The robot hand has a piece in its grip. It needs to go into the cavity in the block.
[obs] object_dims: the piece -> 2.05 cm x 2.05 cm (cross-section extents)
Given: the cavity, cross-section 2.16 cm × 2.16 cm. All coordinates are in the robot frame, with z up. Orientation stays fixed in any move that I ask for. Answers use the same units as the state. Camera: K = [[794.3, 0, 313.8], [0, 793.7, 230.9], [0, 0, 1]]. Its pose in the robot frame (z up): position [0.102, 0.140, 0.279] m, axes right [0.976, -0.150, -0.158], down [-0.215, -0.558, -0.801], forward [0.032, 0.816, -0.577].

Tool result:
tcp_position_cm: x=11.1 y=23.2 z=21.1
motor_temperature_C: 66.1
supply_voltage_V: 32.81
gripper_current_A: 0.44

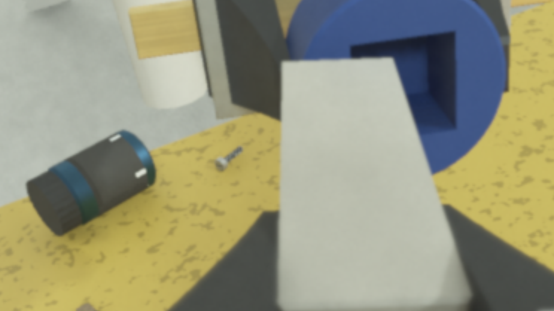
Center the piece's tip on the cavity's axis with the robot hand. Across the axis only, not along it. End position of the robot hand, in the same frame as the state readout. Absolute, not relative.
x=12.6 y=23.2 z=20.9
